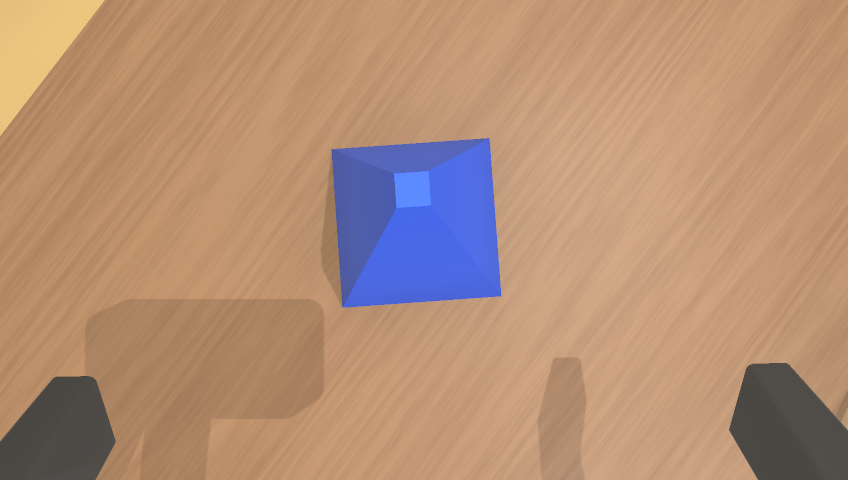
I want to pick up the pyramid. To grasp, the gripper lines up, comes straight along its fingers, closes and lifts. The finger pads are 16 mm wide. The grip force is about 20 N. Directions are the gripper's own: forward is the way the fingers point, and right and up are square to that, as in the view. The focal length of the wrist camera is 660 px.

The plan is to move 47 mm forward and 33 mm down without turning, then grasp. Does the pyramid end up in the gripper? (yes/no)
no
